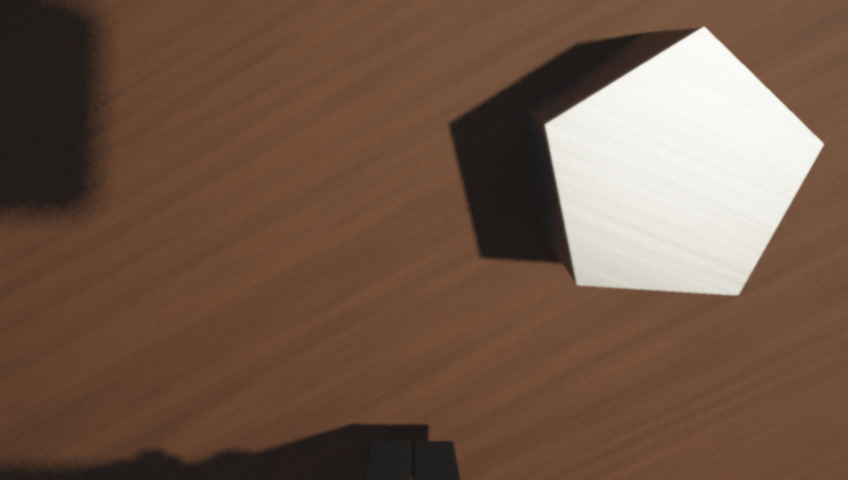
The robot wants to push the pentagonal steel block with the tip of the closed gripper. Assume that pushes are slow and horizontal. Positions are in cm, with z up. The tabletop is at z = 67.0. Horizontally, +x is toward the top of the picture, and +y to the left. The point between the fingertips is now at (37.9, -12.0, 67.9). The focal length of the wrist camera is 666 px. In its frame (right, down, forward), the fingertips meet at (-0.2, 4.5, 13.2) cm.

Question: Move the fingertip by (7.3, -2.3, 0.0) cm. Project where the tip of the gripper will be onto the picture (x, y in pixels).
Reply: (546, 88)

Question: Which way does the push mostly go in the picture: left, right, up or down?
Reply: up

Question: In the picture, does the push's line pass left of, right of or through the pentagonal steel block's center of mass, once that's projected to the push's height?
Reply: Left of it

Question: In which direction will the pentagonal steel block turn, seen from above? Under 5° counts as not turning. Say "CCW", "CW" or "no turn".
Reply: CW
